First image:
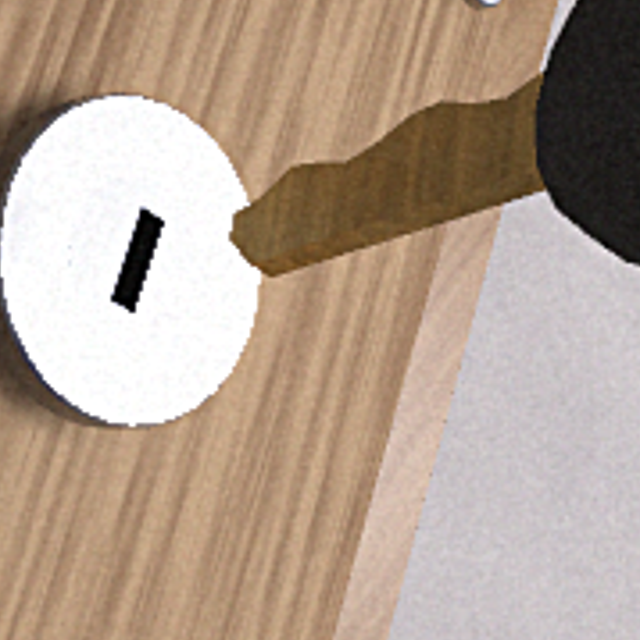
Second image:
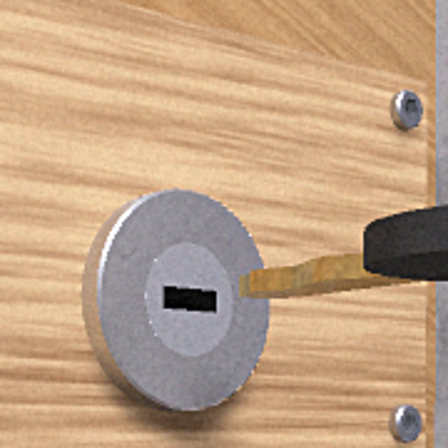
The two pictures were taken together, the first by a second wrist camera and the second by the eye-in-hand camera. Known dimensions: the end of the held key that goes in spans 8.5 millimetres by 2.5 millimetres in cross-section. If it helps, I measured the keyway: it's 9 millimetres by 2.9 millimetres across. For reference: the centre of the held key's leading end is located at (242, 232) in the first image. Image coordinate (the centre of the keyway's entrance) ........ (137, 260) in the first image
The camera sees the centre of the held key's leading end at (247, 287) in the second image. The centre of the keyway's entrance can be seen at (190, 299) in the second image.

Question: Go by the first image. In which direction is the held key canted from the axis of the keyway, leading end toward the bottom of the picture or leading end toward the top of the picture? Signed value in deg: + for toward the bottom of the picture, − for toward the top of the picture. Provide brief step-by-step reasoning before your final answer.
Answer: Leading end at (242, 232)
30 mm back along its center line: (558, 120)
If it were straight, that would be at (559, 191)
The difference has a component of 71.7 px toward the top of the picture
At about 15.5 px/mm, that's 71.7 / 15.5 = 4.6 mm
Its rear end leans asin(4.6 / 30) = 9° that way, so its leading end points toward the bottom of the picture
So: 9
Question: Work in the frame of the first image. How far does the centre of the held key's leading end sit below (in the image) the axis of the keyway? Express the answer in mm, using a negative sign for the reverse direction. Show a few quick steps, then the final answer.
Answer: Leading end at (242, 232), keyway at (137, 260)
Gap along the axis ≈ 12.5 mm
Pushed straight in, it lands at (142, 245)
Its miss has a component of 13.9 px toward the top of the picture
Scale that way ≈ 11.79 px/mm
Offset = 13.9 / 11.79 = 1.2 mm
So: -1.2
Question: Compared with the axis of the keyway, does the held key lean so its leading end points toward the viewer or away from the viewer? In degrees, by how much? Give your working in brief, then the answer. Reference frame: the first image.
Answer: If it were straight, the held key would be seen about 43° from end-on
It's seen about 46° from end-on
Its rear end leans 46 - 43 = 3° away from the viewer, so its leading end points toward the viewer
So: 3° toward
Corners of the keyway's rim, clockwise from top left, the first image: (140, 205), (165, 220), (134, 315), (108, 300)
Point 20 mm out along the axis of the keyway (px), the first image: (305, 240)
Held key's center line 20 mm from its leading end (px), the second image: (355, 271)
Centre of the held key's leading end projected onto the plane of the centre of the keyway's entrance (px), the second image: (181, 298)
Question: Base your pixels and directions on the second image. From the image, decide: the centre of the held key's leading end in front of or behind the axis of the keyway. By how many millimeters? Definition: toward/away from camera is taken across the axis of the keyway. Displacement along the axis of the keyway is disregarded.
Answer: 1.4 mm in front
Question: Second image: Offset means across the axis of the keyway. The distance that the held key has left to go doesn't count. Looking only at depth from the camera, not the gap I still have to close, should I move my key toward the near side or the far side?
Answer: Toward the far side.
